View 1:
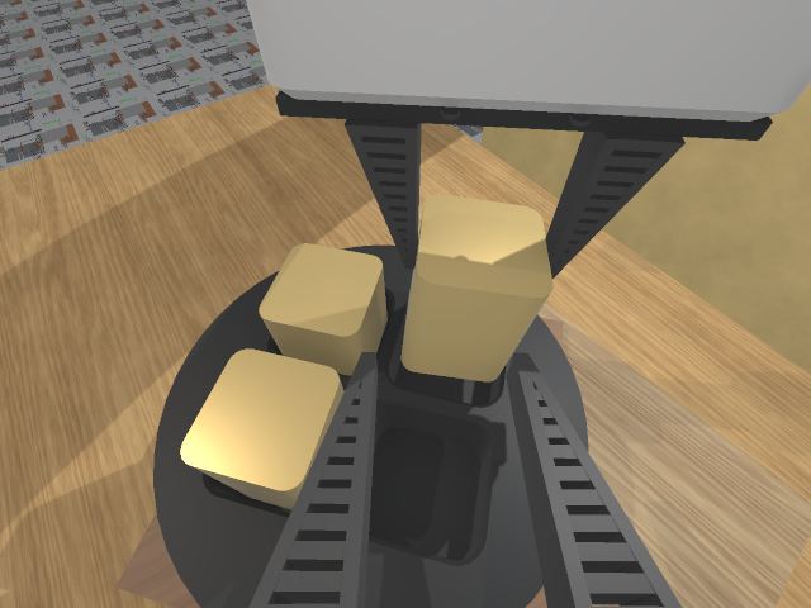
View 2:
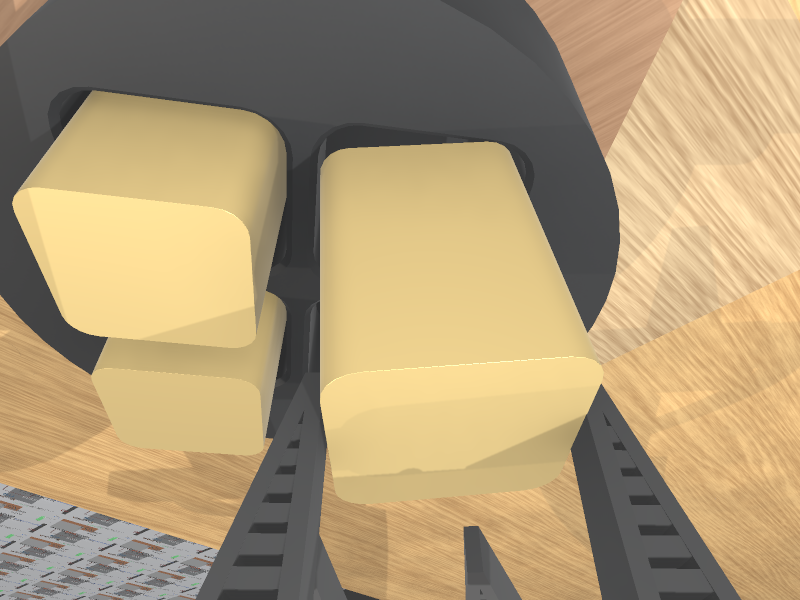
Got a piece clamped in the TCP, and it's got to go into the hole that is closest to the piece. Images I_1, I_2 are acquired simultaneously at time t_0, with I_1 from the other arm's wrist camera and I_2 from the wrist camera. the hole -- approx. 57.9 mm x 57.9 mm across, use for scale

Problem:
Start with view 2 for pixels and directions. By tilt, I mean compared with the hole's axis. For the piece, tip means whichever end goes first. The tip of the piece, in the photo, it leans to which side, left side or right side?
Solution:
left

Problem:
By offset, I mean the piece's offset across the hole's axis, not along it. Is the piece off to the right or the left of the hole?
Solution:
It's off to the right.

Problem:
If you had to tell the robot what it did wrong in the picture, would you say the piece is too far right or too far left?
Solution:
I'd say it's too far right.

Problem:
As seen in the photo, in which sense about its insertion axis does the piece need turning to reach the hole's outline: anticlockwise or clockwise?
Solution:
clockwise

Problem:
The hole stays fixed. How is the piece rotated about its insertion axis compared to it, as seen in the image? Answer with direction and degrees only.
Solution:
counterclockwise 8 degrees

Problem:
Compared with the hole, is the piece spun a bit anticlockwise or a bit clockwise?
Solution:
anticlockwise

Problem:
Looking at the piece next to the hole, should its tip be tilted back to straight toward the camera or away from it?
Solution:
Its tip should be tilted back toward the camera.

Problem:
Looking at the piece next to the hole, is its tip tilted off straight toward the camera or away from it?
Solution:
Its tip is tilted off away from the camera.

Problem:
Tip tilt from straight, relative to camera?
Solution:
2° away from the camera.

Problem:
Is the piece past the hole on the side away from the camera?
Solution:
No
